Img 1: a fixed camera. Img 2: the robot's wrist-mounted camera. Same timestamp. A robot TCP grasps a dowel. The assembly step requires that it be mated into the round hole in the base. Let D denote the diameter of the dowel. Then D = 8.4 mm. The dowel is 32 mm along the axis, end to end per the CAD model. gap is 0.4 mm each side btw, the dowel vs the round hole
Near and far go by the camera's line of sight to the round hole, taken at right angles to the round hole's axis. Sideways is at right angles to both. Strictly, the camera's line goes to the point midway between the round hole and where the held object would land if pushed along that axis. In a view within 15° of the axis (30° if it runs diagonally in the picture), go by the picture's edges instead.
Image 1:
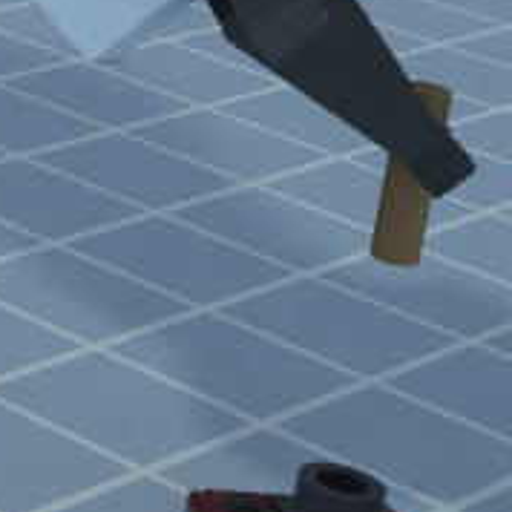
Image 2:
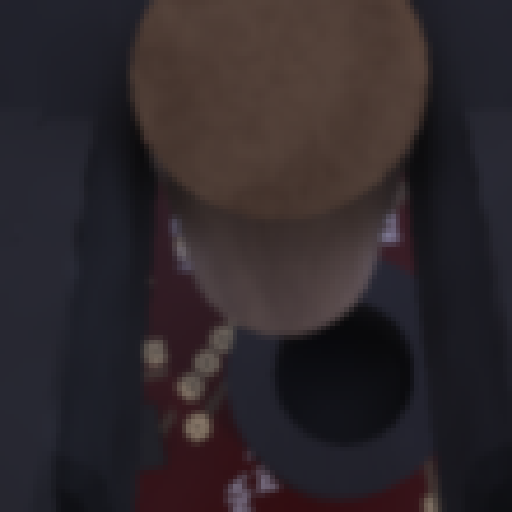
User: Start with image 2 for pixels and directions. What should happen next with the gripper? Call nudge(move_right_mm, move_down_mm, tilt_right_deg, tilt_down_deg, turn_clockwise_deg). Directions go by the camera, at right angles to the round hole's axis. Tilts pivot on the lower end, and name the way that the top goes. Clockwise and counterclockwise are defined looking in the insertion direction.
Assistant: nudge(3.9, 2.3, 0, 0, 0)
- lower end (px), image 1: (394, 257)
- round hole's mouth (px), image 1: (342, 482)
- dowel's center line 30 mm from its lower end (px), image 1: (425, 98)
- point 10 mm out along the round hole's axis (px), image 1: (352, 431)
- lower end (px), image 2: (282, 237)
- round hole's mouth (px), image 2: (344, 371)
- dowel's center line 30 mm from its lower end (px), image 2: (279, 84)
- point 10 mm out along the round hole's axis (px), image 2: (348, 358)
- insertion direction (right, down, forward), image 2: [-0.02, 0.34, 0.94]
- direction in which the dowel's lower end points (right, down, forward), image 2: [-0.02, 0.34, 0.94]
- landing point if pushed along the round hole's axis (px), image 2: (284, 335)
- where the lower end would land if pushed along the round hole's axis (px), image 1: (351, 474)

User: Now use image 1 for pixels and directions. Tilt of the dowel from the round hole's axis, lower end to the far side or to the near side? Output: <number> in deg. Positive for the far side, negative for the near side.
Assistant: 0
